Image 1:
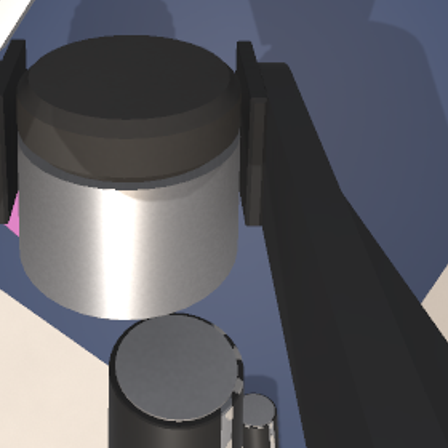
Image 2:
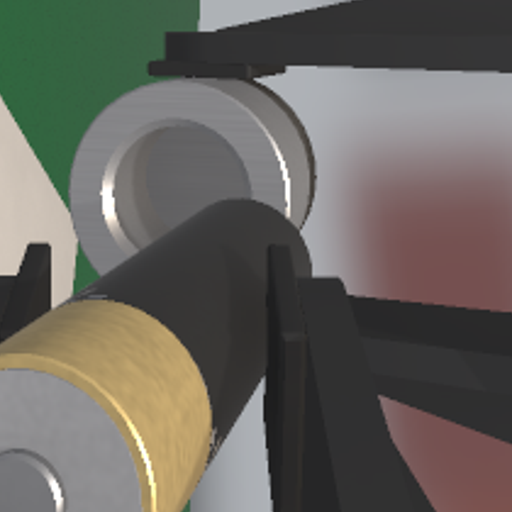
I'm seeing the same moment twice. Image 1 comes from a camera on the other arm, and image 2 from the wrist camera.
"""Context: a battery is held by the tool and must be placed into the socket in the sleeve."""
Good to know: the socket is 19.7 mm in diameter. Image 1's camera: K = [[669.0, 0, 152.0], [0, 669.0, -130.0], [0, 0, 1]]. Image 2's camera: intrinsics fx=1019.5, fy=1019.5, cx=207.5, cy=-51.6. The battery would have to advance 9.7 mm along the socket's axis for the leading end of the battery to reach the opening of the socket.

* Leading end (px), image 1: [176, 362]
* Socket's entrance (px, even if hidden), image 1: [129, 237]
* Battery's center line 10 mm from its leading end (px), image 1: [174, 428]
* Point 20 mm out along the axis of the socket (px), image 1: [128, 357]
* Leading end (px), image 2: [242, 270]
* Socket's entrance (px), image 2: [175, 197]
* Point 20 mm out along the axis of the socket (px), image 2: [129, 225]
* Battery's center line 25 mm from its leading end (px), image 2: [188, 325]
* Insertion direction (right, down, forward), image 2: [0.25, 0.07, 0.97]
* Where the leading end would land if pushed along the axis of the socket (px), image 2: [257, 253]
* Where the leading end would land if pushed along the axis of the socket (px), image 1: [177, 296]

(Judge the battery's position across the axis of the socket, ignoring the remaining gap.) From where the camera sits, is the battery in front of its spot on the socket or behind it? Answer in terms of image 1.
in front

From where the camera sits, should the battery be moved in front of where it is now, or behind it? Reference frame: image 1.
behind

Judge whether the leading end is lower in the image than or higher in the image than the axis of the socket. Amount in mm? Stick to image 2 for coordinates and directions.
Lower, 7.0 mm

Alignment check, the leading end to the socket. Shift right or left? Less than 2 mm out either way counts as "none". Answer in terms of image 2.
Left

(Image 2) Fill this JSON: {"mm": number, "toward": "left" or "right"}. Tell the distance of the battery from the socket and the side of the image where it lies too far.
{"mm": 11.7, "toward": "right"}
